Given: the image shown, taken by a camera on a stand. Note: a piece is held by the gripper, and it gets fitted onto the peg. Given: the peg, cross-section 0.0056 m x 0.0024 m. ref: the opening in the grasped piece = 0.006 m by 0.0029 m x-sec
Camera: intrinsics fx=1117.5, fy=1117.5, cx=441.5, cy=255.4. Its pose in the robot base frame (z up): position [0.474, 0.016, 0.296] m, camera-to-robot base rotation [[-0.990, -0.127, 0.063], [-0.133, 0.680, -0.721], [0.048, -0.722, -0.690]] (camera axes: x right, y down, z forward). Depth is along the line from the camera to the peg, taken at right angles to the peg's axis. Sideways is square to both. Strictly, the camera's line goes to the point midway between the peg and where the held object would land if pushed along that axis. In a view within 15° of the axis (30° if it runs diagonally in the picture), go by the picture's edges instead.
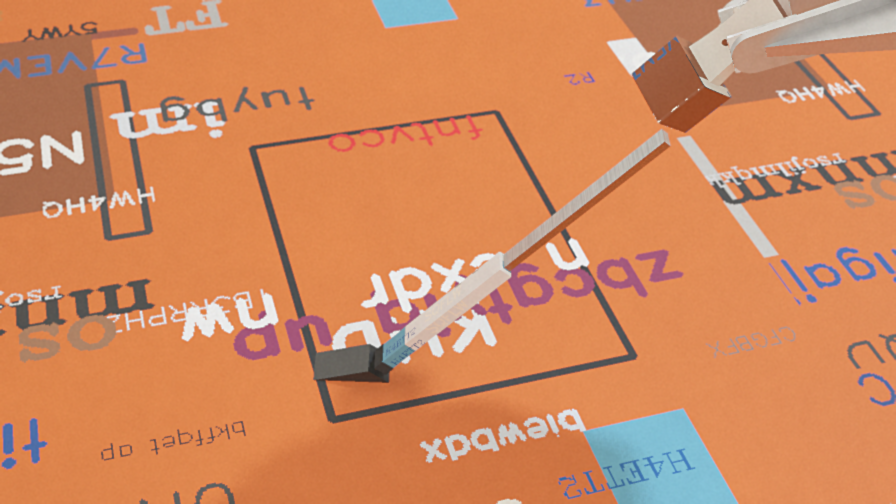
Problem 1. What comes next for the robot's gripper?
Turn the piece 28 deg clockwise, as seen from its back end. Move the piece 8.4 mm toward the bottom of the picture and 2.3 mm further from the camera. Then push it straight on.
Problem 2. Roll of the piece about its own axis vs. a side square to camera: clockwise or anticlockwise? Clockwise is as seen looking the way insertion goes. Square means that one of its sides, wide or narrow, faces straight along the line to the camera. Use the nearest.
Clockwise
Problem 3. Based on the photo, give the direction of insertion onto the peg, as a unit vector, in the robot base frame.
[0.61, 0.08, -0.79]
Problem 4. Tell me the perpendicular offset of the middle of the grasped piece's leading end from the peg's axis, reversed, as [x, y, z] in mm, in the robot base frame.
[-6.8, 1.9, -5.1]
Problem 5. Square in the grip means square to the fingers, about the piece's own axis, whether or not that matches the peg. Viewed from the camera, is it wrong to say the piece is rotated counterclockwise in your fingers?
No
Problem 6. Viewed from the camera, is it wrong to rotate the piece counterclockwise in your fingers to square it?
Yes
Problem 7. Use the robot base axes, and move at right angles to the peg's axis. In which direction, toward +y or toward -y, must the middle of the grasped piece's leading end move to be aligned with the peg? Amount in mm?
1.9 mm +y
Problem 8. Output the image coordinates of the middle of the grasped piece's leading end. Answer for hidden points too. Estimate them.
[658, 103]
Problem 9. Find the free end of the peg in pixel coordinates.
[666, 137]
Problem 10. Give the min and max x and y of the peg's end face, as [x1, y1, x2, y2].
[661, 128, 670, 146]
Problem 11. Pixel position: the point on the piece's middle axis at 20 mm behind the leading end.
[717, 55]
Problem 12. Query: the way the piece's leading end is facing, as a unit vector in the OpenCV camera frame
[-0.66, 0.54, 0.53]
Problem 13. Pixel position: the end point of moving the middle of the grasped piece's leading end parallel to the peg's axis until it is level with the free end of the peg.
[644, 114]
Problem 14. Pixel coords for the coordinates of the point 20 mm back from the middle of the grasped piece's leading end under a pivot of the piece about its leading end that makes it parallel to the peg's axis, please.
[717, 55]
